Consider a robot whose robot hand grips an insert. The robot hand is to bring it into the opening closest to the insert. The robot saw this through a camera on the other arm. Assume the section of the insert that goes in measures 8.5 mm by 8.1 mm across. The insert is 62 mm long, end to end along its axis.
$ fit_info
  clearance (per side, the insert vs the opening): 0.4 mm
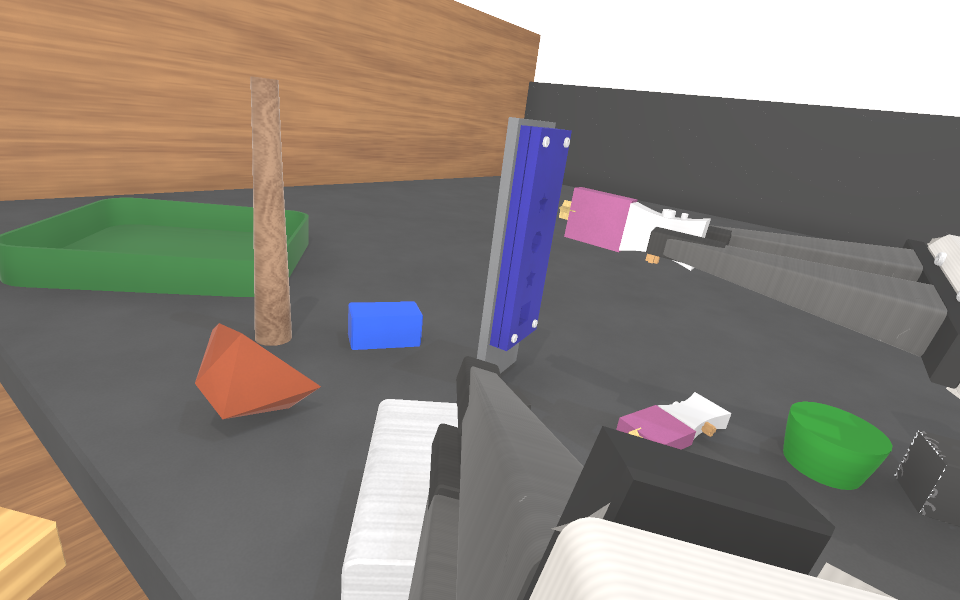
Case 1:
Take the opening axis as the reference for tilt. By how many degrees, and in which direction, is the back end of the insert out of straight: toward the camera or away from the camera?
4°, toward the camera

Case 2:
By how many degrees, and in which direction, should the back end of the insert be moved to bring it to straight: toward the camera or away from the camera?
4°, away from the camera

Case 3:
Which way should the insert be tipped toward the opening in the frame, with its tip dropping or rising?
dropping

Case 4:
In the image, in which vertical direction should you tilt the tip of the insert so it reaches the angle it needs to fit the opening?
Down

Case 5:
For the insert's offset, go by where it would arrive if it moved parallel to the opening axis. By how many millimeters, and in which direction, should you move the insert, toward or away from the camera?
2.1 mm toward the camera
